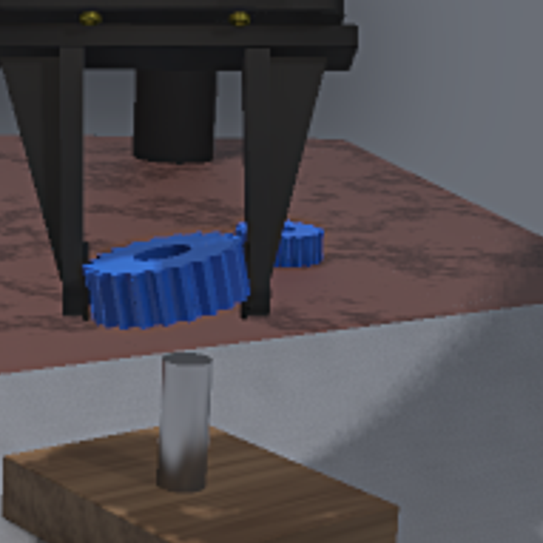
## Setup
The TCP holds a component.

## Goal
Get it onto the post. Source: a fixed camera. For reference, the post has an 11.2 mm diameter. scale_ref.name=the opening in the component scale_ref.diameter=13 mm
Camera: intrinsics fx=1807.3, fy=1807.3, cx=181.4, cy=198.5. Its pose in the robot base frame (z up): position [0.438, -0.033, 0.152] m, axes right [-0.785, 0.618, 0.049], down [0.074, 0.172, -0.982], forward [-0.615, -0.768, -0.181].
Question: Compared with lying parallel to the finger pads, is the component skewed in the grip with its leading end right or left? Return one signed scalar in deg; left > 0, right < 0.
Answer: -10
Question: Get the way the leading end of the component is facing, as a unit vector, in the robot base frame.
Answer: [-0.18, 0.13, -0.98]
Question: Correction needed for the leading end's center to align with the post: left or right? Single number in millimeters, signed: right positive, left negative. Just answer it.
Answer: 4.1
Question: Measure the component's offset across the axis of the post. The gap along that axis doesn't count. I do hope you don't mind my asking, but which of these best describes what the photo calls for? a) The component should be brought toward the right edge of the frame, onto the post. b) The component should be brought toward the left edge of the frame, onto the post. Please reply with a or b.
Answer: a
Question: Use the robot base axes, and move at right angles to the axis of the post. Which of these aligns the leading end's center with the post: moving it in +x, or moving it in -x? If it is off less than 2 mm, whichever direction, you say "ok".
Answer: -x
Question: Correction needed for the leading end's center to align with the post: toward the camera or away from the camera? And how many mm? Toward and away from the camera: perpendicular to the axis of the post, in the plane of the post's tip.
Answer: Can't tell exactly from this view: somewhere between 7.0 mm toward and 4.0 mm away. I'd look again from closer, or from another side.
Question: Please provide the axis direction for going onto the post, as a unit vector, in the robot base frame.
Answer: [0.00, 0.00, -1.00]
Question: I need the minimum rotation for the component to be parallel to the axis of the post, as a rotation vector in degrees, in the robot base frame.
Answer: [-8, -10, 0]
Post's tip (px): (187, 359)
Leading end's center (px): (171, 305)
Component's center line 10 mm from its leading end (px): (163, 261)
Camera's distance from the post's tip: 40.3 cm
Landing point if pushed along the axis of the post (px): (169, 358)
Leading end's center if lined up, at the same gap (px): (190, 305)
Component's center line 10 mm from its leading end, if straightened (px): (173, 261)
